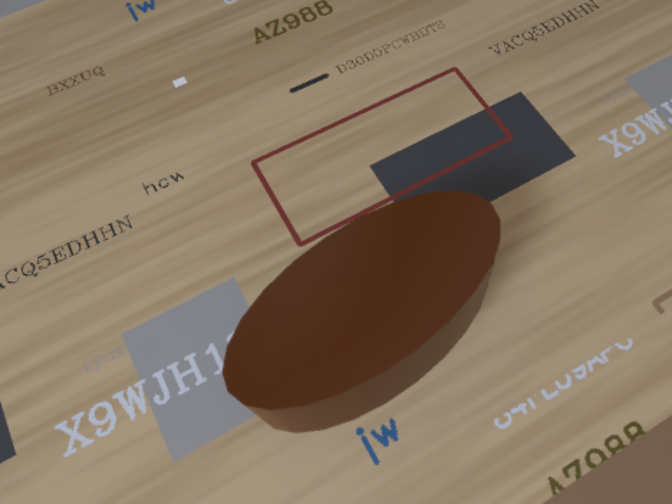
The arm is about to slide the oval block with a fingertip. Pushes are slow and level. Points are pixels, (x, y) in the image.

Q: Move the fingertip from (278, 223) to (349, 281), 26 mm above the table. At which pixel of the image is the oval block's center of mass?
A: (373, 312)

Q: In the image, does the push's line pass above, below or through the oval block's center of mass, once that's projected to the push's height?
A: Through it

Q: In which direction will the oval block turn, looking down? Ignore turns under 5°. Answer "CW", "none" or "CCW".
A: none
